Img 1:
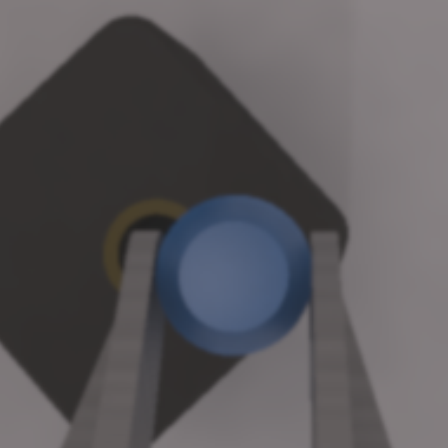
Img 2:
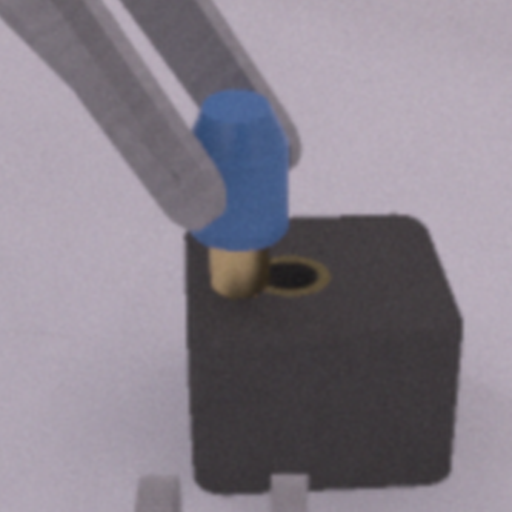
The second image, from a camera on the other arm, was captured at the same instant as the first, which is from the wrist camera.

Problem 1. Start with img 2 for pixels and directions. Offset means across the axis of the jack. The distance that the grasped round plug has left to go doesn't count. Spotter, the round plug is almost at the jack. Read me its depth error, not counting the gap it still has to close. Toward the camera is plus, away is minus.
+8 mm
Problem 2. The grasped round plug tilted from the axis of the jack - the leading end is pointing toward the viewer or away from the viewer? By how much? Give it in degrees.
7.2 deg away
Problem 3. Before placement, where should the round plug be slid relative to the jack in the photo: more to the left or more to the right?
It should be slid more to the right.
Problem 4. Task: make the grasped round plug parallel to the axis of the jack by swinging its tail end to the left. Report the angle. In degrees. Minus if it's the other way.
-0.9
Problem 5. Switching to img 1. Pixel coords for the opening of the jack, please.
(156, 253)
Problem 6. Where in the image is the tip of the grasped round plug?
(238, 269)
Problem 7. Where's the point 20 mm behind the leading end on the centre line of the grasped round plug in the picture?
(236, 272)
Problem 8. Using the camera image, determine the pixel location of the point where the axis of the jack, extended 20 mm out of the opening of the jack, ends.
(123, 264)
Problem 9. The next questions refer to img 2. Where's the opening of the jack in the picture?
(289, 275)
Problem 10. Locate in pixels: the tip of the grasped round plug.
(240, 287)
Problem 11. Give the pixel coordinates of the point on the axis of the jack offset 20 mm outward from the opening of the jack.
(291, 178)
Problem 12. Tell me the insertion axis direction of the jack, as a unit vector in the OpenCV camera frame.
[-0.01, 0.87, 0.50]
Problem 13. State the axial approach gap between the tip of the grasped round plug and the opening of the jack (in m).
0.002
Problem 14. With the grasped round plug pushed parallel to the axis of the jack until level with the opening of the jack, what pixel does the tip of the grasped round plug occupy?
(240, 297)
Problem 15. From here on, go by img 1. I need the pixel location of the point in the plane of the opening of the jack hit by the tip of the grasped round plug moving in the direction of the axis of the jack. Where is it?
(240, 267)
